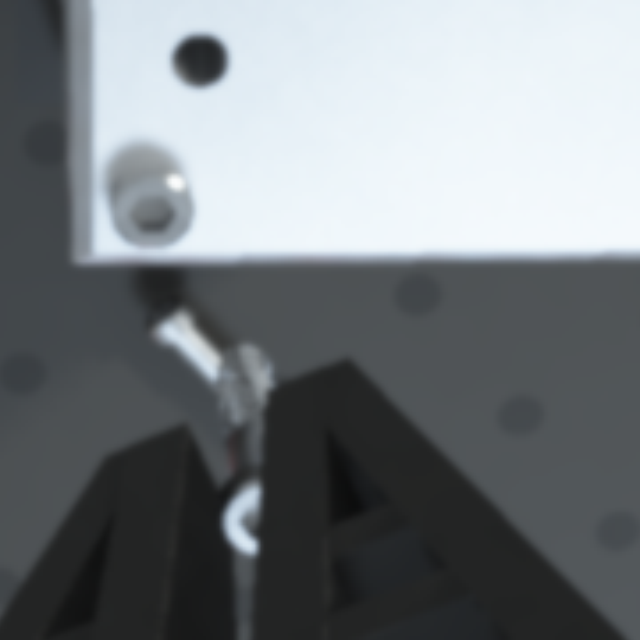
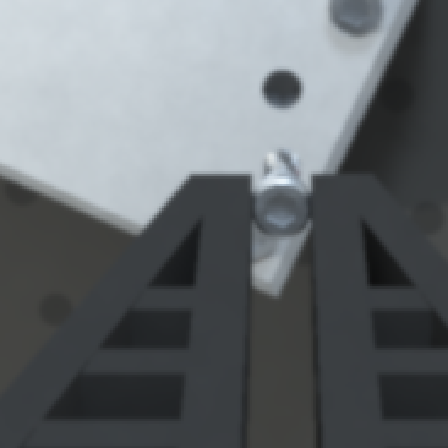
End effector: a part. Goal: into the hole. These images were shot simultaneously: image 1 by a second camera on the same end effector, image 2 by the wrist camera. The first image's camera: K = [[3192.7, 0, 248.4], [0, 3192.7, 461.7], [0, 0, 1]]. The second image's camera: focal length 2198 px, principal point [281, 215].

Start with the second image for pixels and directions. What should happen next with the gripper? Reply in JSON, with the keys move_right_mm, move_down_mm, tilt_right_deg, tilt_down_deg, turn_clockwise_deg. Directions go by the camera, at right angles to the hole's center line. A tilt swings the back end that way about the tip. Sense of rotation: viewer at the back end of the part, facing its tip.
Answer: {"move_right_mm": 0.0, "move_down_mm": 0.1, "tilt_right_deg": 0, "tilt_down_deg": -1, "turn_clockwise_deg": 0}

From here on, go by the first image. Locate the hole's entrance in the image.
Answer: [200, 60]

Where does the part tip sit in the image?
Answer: [242, 368]

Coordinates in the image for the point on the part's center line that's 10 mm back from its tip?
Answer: [255, 455]

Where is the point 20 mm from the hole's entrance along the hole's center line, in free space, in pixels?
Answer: [217, 188]

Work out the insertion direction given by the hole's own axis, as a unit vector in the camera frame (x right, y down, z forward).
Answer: [-0.07, -0.51, 0.86]

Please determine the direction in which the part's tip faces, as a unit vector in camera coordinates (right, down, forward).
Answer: [-0.07, -0.50, 0.86]

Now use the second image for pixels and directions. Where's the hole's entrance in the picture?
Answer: [282, 89]

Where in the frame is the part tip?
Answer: [282, 165]

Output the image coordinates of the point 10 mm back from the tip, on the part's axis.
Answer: [281, 190]

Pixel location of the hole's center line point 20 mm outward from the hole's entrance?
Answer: [282, 121]

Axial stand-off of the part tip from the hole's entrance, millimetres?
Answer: 43 mm

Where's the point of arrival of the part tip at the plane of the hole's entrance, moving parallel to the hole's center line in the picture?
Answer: [282, 88]

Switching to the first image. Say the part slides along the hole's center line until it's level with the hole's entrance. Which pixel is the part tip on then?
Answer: [200, 62]
